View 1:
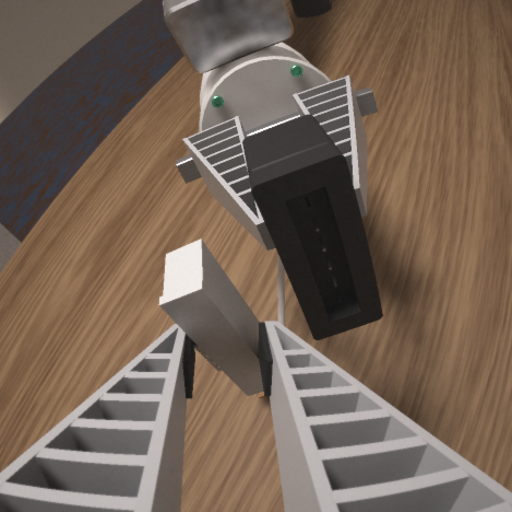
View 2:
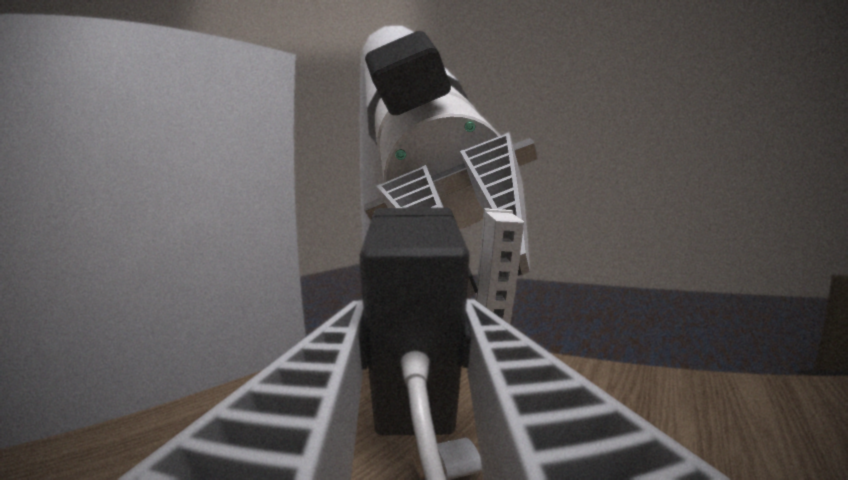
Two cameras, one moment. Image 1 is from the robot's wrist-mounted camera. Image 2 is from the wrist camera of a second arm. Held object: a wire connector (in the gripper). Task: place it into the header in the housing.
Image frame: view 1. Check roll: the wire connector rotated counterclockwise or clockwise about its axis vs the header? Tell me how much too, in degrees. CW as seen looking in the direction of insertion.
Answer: Counterclockwise, 3°

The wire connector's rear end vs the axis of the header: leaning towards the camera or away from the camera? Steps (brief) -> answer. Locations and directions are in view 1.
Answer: Leading end at (224, 300)
10 mm back along its center line: (227, 334)
If it were straight, that would be at (225, 331)
The difference has a component of 3.0 px away from the camera
At about 3.14 px/mm, that's 3.0 / 3.14 = 1.0 mm
Its rear end leans asin(1.0 / 10) = 6° that way, so its leading end points towards the camera
Final answer: Away

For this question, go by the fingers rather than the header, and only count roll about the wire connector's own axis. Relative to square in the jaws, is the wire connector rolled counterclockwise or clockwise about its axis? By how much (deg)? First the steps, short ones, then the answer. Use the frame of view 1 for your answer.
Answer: Across its leading end, its midline runs from (209, 306) to (241, 294)
Square in the fingers, that would run from (206, 301) to (242, 299)
So it's rolled about 25° counterclockwise
Final answer: Counterclockwise, 25°
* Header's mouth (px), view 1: (328, 263)
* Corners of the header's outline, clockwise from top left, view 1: (285, 201), (325, 186), (361, 311), (329, 322)
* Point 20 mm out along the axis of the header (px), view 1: (350, 325)
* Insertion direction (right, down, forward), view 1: [-0.02, -0.61, 0.79]
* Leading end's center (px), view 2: (502, 286)
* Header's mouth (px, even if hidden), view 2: (413, 295)
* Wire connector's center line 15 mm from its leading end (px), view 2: (491, 269)
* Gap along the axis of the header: 2.1 mm
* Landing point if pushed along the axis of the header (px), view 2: (504, 289)
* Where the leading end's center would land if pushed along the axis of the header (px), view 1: (224, 294)

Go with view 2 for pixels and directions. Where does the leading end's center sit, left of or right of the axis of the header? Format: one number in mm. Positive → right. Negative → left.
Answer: 25.4

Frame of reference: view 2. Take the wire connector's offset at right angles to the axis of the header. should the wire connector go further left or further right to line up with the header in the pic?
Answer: further left
